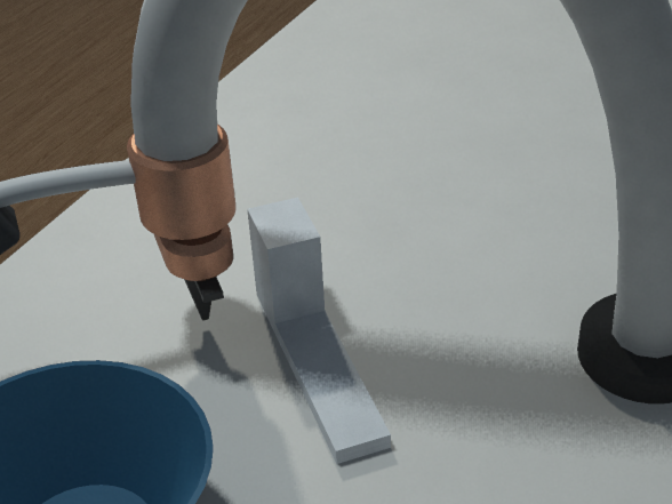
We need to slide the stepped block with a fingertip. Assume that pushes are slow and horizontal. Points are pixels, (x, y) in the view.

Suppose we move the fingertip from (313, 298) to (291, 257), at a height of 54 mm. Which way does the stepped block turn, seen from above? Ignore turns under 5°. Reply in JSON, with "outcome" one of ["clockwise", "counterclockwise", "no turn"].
{"outcome": "no turn"}
